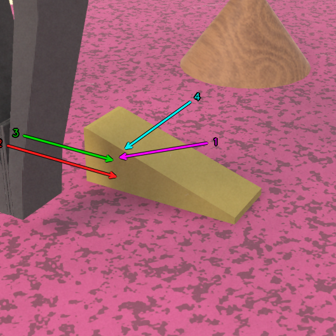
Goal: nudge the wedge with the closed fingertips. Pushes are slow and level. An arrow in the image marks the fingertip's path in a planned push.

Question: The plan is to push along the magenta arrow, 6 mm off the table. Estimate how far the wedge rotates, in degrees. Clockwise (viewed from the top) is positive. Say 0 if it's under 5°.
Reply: -19

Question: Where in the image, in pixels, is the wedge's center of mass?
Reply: (153, 164)

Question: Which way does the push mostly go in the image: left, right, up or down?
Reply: left
